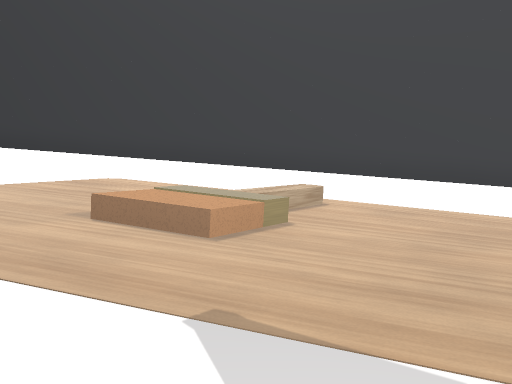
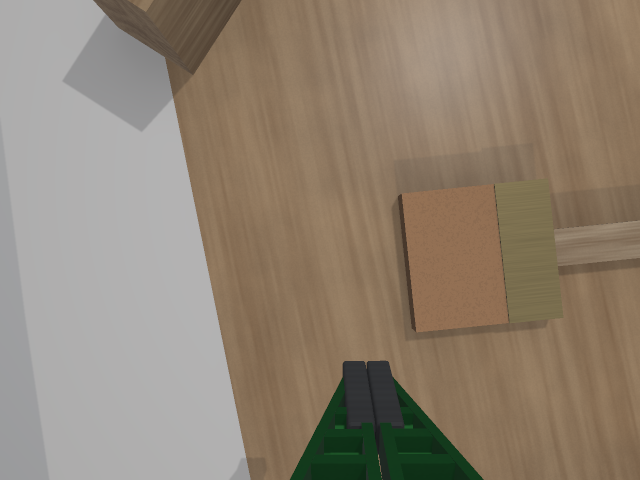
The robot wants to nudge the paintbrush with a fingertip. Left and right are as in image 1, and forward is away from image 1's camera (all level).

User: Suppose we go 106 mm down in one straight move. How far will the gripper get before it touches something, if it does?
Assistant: All the way
